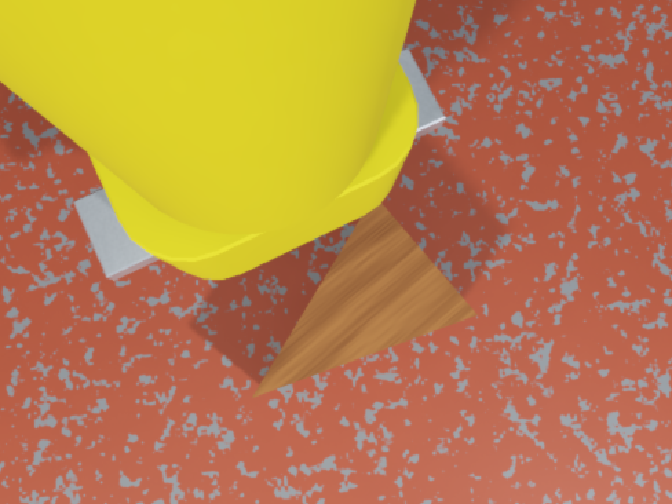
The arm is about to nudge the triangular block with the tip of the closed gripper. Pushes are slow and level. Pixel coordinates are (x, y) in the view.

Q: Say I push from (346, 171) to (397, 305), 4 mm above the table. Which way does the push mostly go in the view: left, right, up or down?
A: down

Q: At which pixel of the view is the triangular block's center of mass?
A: (363, 304)

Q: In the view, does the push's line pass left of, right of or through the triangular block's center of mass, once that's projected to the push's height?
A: Right of it

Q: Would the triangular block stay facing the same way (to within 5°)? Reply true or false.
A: false
